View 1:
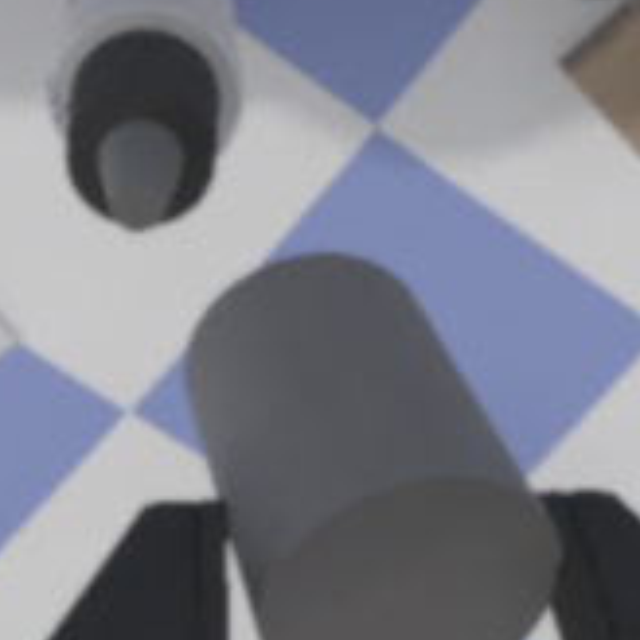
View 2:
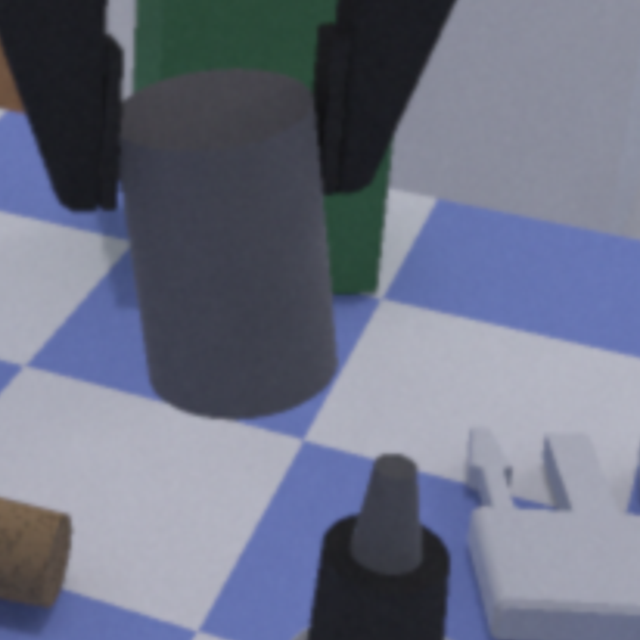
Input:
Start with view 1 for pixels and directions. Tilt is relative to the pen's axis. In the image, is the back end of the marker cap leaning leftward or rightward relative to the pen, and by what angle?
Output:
Rightward, 9°

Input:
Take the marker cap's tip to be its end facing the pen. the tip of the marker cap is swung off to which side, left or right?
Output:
left

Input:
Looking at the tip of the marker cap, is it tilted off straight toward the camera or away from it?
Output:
Toward

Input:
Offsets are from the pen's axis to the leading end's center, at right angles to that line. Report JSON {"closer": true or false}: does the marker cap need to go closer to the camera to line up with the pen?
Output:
{"closer": true}

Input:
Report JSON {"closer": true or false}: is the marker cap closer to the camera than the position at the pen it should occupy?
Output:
{"closer": false}

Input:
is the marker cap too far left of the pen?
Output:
no

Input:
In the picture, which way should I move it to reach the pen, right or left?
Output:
left

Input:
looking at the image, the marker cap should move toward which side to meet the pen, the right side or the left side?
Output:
the left side
